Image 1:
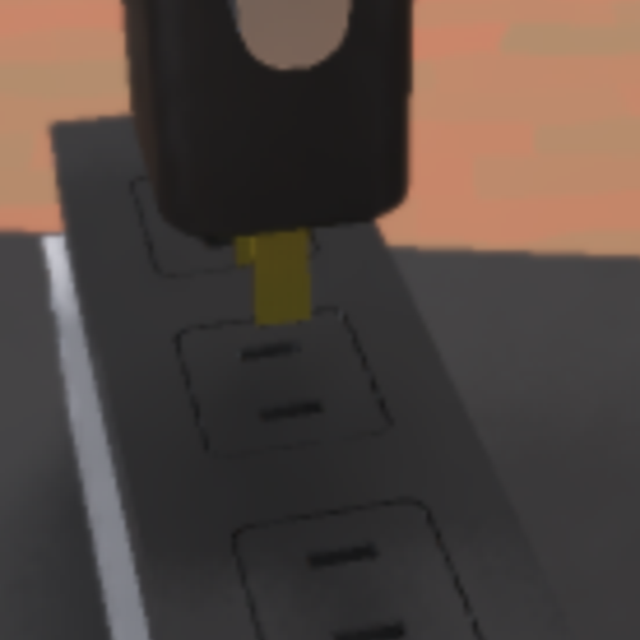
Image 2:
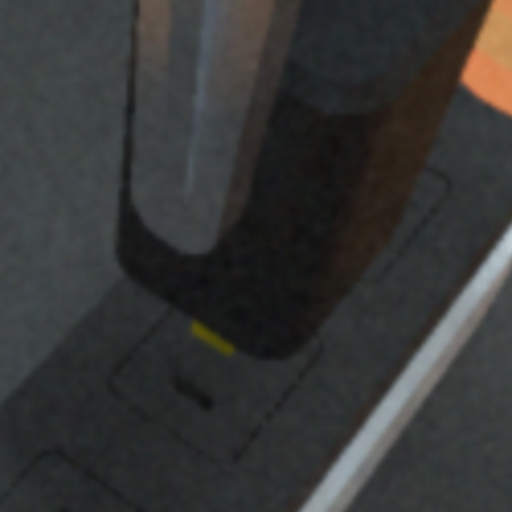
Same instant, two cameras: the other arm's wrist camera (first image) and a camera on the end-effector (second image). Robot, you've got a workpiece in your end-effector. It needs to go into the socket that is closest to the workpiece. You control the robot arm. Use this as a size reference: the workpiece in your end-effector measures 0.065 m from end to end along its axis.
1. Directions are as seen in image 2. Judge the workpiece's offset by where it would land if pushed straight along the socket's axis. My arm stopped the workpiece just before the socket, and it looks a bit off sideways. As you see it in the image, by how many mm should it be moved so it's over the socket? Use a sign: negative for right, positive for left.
+1.1 mm
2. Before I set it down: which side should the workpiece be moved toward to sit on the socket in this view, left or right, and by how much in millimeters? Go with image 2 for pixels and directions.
Left, 1.1 millimeters
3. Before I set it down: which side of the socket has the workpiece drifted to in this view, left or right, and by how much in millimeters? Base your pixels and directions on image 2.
Right, 1.1 millimeters
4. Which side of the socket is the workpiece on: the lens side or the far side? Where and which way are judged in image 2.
the far side
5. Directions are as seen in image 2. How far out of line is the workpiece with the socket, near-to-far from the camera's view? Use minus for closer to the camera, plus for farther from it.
+2.5 mm
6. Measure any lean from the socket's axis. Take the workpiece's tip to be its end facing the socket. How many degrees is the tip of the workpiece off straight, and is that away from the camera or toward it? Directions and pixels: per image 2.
2°, away from the camera
